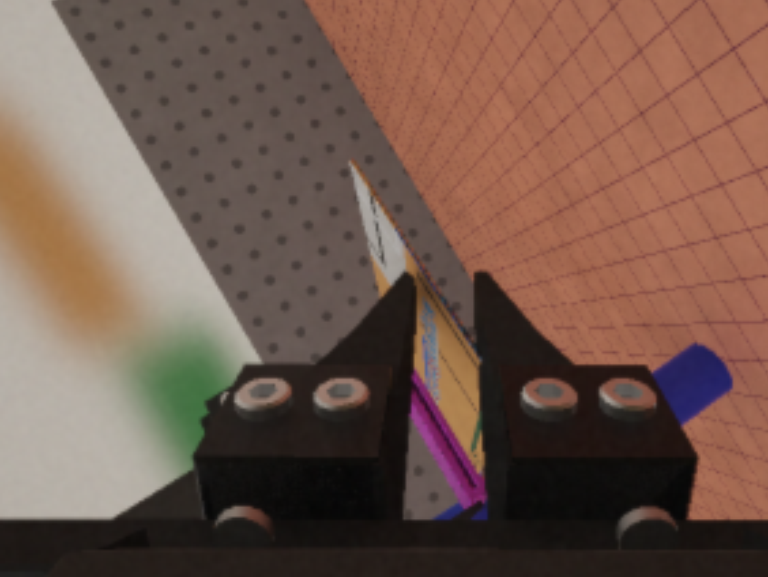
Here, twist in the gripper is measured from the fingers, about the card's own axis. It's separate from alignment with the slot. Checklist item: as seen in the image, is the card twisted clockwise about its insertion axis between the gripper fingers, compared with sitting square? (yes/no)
No
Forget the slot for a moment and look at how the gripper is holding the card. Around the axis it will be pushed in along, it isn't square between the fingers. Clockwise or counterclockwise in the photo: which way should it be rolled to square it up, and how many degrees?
clockwise, 31.4 degrees
